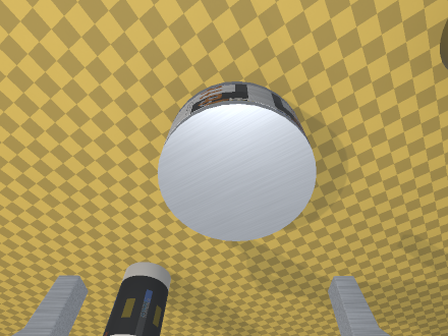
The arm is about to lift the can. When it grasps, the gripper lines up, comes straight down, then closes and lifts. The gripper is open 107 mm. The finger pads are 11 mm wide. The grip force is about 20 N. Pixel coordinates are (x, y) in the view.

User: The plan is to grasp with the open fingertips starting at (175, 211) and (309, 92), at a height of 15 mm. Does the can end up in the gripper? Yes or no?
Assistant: Yes
